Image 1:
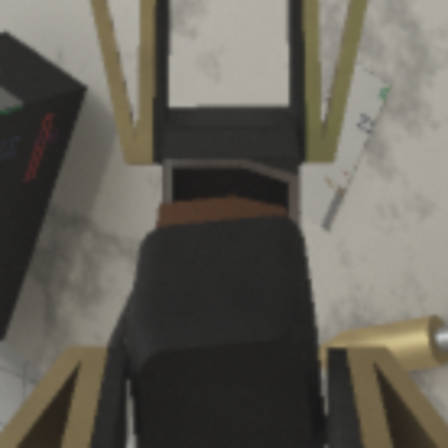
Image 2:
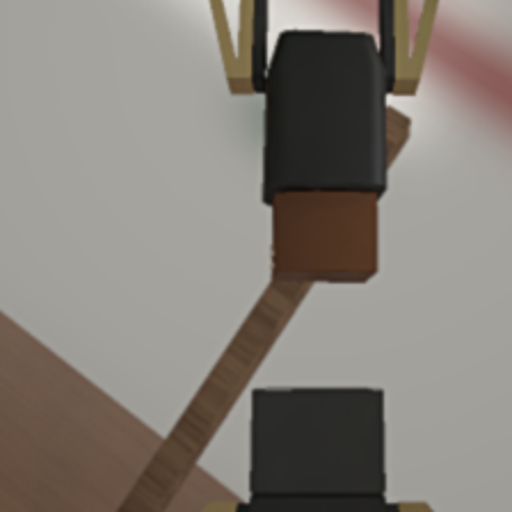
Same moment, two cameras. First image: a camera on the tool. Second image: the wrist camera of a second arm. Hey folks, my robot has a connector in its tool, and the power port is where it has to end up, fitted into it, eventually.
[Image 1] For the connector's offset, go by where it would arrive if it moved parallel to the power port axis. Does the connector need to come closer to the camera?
No.
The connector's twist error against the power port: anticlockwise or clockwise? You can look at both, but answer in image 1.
The twist error is anticlockwise.
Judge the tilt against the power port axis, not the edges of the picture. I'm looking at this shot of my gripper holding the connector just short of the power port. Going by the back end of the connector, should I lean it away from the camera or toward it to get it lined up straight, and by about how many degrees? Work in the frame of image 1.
Toward the camera, 2°
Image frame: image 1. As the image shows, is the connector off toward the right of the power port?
No
